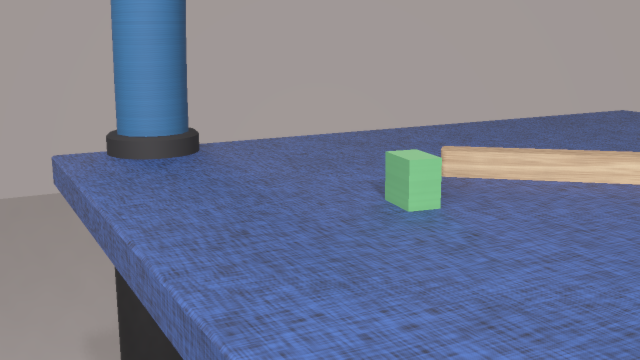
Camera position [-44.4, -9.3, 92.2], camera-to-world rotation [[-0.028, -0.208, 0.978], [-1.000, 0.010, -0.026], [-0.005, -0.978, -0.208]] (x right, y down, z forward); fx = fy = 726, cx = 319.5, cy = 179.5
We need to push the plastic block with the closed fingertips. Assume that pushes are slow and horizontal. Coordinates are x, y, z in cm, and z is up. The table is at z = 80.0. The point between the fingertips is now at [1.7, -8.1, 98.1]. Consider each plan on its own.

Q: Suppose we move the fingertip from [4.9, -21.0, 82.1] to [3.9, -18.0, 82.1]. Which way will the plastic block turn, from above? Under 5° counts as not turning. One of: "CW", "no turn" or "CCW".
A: CW

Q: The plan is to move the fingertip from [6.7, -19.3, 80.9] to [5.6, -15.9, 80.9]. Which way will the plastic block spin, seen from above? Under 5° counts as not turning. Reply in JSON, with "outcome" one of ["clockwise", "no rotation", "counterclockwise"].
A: {"outcome": "counterclockwise"}

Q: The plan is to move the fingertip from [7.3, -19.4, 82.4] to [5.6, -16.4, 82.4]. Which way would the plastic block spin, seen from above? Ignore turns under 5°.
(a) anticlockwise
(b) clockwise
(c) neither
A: a
